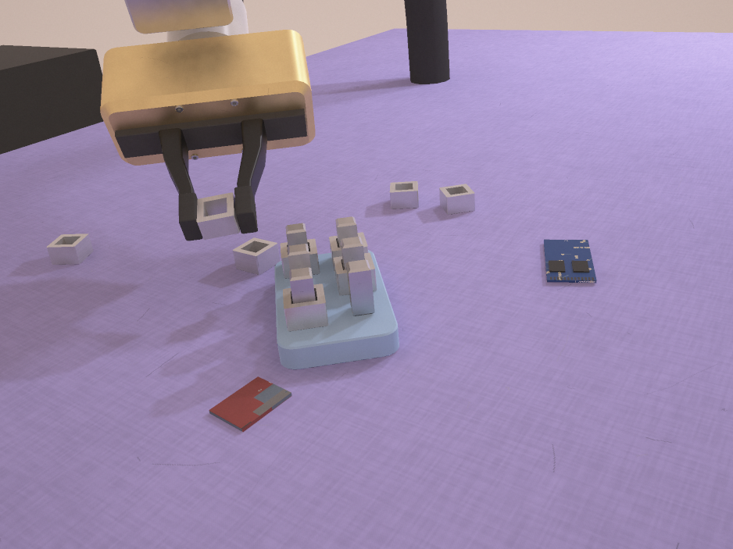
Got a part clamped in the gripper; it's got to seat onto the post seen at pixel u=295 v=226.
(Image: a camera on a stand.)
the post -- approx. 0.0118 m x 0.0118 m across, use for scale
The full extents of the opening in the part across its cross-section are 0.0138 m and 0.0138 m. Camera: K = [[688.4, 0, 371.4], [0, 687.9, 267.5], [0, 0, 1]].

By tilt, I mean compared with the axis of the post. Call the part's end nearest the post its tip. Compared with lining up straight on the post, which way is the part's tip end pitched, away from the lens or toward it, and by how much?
Away from the lens, 18°
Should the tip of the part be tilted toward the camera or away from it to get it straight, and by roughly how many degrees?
Toward the camera, 18°
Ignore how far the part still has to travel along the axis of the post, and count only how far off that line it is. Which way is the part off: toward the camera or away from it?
Away from the camera, 11 mm.
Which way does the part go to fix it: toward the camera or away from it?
Toward the camera, 11 mm.
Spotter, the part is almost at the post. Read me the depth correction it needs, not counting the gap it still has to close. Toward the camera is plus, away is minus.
+11 mm
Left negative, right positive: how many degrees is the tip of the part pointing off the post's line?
6°
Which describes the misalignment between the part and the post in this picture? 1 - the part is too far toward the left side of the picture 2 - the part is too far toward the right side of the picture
1
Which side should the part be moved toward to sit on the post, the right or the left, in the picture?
right
